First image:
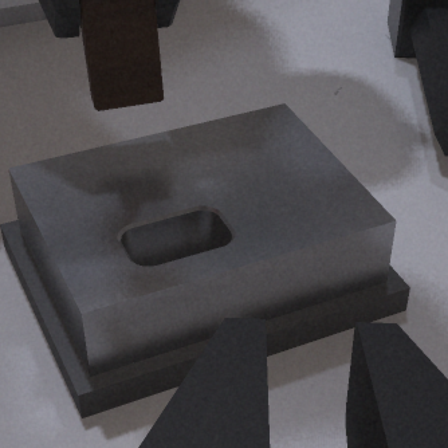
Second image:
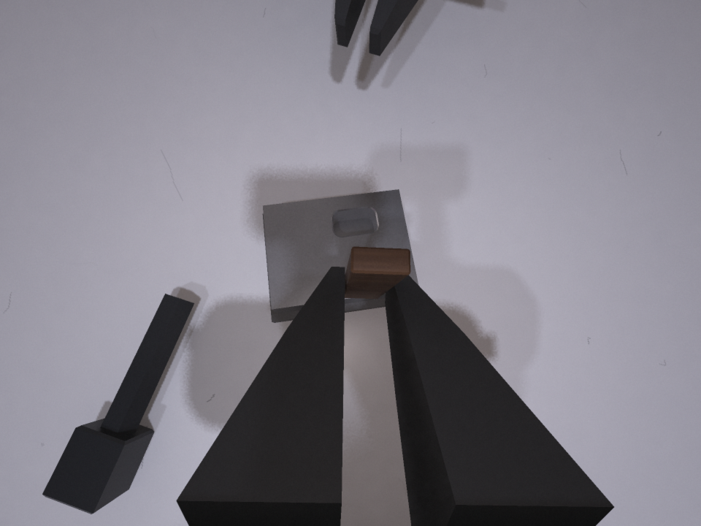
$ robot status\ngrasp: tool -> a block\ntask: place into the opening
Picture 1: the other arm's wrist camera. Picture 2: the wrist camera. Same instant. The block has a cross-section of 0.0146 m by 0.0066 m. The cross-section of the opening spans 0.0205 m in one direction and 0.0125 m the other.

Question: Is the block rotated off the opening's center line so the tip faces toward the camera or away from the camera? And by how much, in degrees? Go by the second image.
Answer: Away, 2°
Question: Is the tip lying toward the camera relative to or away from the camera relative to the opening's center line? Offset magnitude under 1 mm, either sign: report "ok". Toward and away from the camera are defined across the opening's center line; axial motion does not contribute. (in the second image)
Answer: Toward
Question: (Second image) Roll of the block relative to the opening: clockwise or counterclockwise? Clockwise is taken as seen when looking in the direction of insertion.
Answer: Clockwise
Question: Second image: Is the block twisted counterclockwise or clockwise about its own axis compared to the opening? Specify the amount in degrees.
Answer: Clockwise, 10°
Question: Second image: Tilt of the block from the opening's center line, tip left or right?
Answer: Left
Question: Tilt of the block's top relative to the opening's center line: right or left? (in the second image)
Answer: Right
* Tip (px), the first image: (127, 100)
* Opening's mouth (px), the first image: (176, 235)
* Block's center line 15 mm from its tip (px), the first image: (119, 32)
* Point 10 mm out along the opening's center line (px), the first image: (174, 192)
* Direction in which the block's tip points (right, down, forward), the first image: [0.01, 0.75, 0.66]
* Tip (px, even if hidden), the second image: (360, 290)
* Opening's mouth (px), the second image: (354, 221)
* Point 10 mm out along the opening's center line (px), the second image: (355, 212)
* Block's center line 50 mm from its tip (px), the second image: (379, 263)
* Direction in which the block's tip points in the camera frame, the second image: [-0.06, 0.22, 0.97]
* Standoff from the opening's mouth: 10.3 mm
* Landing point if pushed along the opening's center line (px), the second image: (359, 294)
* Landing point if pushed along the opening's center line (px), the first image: (131, 142)
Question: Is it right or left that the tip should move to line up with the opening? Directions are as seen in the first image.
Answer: Right
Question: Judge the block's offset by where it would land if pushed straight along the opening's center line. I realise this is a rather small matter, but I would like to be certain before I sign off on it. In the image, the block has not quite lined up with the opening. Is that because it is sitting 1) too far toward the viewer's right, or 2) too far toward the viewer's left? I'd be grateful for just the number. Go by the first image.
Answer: 2
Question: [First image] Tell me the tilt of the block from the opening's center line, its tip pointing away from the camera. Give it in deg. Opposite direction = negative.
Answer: -2
